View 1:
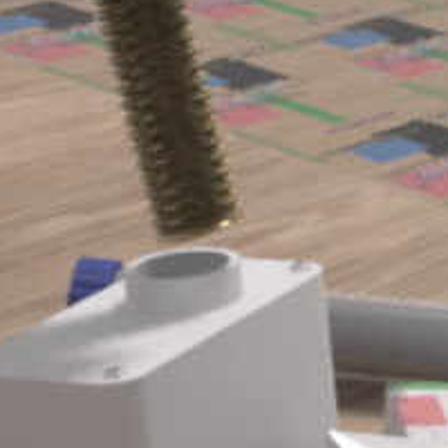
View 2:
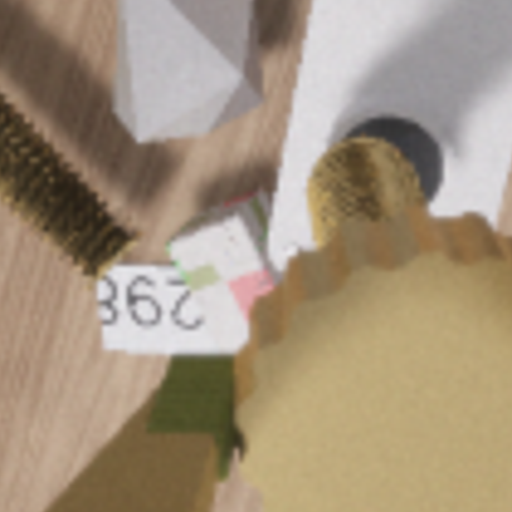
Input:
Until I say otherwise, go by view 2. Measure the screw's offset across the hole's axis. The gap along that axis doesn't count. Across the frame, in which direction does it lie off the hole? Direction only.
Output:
left
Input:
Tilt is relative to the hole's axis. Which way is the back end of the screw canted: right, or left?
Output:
It's canted right.
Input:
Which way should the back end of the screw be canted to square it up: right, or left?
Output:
It should be canted left.
